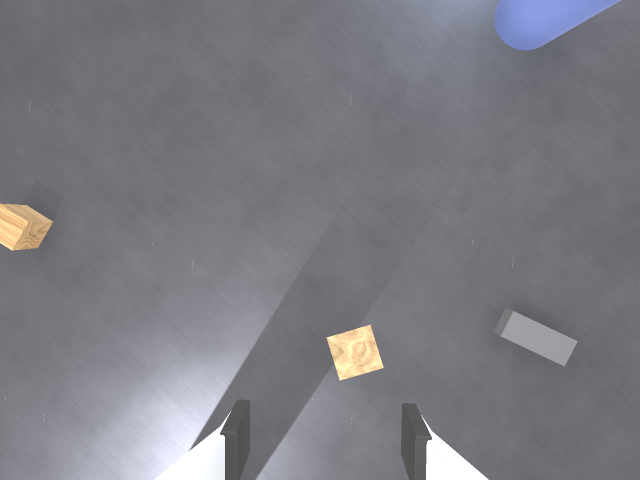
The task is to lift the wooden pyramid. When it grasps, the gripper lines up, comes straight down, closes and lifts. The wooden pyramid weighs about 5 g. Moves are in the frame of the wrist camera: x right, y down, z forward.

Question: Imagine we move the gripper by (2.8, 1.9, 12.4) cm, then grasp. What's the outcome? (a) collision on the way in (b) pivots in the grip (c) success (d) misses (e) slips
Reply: d

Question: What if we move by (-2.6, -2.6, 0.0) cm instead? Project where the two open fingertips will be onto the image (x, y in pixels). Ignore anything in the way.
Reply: (195, 369) and (346, 372)
